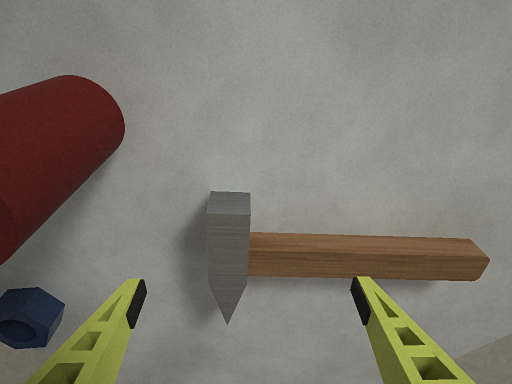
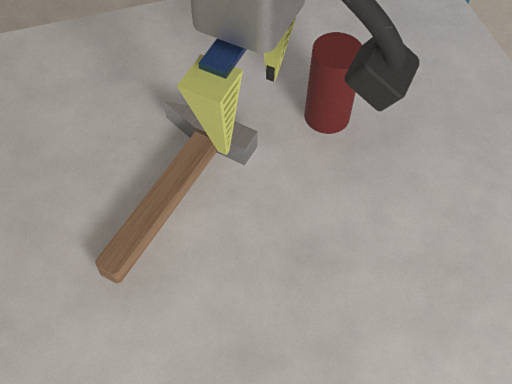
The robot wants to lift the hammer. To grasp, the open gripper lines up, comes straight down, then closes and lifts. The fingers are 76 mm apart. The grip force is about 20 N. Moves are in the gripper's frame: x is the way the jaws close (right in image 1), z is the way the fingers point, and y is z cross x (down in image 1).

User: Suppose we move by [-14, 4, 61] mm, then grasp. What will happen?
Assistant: It's held firmly, and lifts cleanly.

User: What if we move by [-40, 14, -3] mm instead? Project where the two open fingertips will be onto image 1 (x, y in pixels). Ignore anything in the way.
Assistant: [45, 319] and [245, 316]

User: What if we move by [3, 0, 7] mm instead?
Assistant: [159, 270] and [353, 268]

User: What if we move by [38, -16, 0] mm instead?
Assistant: [249, 251] and [466, 249]

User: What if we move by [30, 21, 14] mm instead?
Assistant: [230, 293] and [399, 291]

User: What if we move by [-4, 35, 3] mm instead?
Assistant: [152, 337] and [325, 335]

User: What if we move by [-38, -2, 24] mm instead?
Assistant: [72, 239] and [249, 237]

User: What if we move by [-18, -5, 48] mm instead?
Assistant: [135, 202] and [288, 202]

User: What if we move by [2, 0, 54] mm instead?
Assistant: [179, 205] and [324, 205]
